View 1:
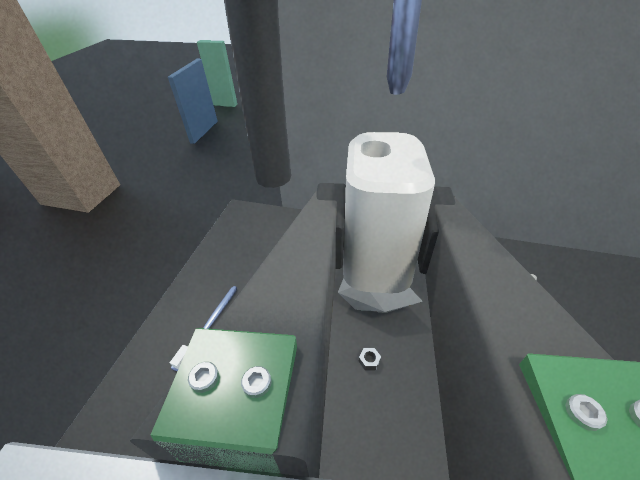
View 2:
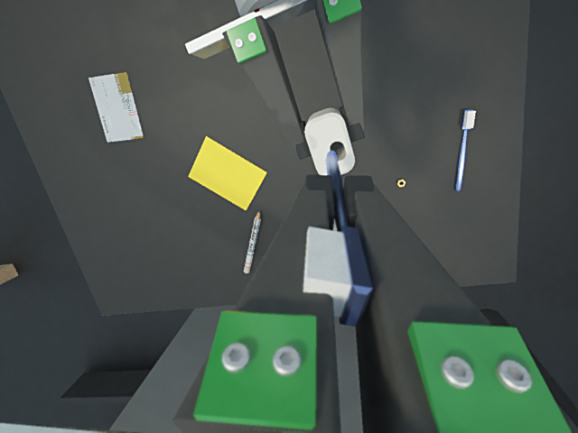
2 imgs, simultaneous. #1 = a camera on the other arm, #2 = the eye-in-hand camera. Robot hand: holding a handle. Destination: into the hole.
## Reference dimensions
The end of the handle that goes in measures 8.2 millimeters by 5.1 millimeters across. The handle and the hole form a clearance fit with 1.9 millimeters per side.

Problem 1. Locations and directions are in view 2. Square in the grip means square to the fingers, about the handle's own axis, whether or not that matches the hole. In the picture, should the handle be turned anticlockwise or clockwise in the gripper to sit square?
anticlockwise

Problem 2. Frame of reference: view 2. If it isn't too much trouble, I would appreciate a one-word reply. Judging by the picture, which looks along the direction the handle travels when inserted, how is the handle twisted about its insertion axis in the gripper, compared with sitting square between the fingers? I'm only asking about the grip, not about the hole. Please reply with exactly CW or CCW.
CW

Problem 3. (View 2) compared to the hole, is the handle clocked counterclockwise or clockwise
clockwise

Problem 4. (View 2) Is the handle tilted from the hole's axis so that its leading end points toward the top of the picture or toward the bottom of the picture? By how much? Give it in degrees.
Up, 3°

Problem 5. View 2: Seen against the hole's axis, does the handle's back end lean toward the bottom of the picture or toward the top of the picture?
Down

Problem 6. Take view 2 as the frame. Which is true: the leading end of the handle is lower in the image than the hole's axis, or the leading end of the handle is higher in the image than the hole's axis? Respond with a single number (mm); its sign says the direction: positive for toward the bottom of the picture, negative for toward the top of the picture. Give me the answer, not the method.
-0.7

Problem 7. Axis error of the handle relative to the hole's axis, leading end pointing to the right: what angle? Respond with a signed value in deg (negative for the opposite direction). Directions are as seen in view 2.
-1
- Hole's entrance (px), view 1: [375, 148]
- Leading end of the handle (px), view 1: [397, 92]
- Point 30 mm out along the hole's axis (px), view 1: [386, 32]
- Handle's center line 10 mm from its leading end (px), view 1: [402, 48]
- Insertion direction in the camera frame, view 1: [0.02, 0.77, 0.64]
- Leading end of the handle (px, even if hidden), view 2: [330, 156]
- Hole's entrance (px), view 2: [337, 151]
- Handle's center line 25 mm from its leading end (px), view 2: [333, 170]
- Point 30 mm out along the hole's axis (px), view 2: [340, 163]
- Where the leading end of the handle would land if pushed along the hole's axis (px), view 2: [329, 149]
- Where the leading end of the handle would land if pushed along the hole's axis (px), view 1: [390, 152]

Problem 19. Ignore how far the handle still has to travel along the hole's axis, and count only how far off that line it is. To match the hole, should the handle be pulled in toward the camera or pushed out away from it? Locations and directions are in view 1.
Pushed out
